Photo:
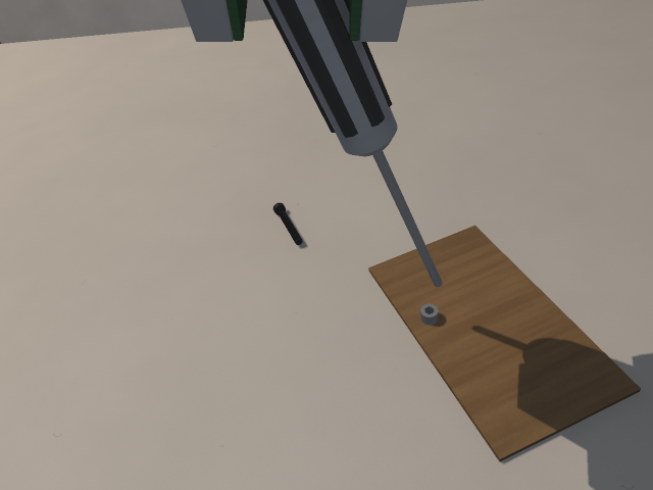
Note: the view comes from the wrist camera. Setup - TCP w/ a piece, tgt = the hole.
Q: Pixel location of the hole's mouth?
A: (429, 310)

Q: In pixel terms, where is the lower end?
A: (438, 284)

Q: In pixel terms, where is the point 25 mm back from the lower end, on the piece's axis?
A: (417, 238)

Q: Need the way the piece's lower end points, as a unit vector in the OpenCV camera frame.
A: [0.42, 0.67, 0.61]

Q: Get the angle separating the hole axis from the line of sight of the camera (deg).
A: 39°

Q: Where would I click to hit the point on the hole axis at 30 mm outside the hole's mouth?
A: (428, 257)

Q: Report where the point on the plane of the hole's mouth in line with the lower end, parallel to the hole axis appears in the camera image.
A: (438, 312)

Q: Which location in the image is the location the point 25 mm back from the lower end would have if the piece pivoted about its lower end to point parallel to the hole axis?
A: (438, 235)

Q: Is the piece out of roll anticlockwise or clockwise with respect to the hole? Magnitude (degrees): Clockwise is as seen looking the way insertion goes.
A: Unclear from this view: somewhere between 31° clockwise and 6° anticlockwise. I'd look again from closer, or from another side.

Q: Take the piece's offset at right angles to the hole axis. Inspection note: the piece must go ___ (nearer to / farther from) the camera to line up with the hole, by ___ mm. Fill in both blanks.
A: Farther from, 1 mm

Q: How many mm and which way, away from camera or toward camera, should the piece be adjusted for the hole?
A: 1 mm away from the camera.

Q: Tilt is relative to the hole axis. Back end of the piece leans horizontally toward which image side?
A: Left
